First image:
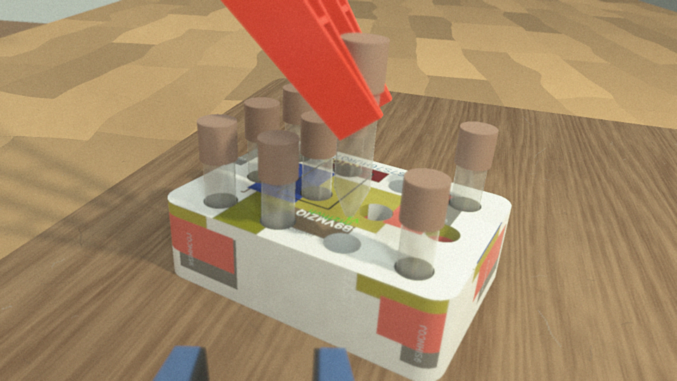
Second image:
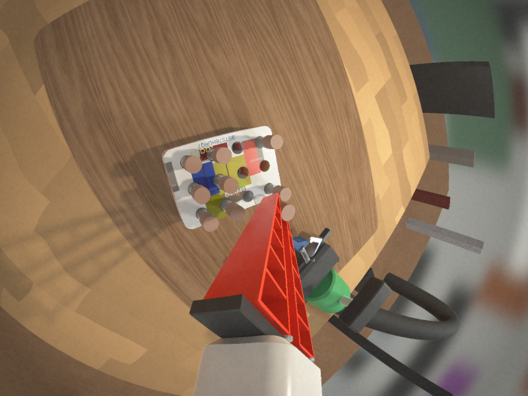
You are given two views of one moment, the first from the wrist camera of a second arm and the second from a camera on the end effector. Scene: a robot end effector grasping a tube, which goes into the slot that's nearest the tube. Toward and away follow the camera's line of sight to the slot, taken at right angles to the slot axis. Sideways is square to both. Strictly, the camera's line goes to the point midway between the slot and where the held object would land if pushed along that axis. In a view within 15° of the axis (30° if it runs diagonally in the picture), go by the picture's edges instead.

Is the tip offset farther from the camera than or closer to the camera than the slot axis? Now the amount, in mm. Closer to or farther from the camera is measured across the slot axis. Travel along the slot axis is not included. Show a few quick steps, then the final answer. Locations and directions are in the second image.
The second image: tip at (254, 197), slot at (248, 196)
The first image: tip at (349, 215), slot at (342, 243)
Let g be the gap along the axis, d the offset away from the second image's camera, and s the offset downward in the second image
s ≈ -1.5 mm
In the second image it looks 6.0 mm out along the axis: 0.49 g + 0.87 d + 0.01 s = 6.0
In the first image it looks 8.9 mm out along the axis: 0.85 g - 0.5 d - 0.19 s = 8.9
Solving: g = 10.7 mm, d = 0.9 mm
Answer: 0.9 mm farther
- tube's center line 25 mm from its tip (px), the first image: (356, 140)
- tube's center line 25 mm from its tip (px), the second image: (268, 203)
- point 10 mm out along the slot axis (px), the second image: (252, 198)
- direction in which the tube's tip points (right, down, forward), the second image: [-0.51, -0.22, 0.83]
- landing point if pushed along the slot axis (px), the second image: (249, 195)
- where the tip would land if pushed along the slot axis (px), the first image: (347, 244)
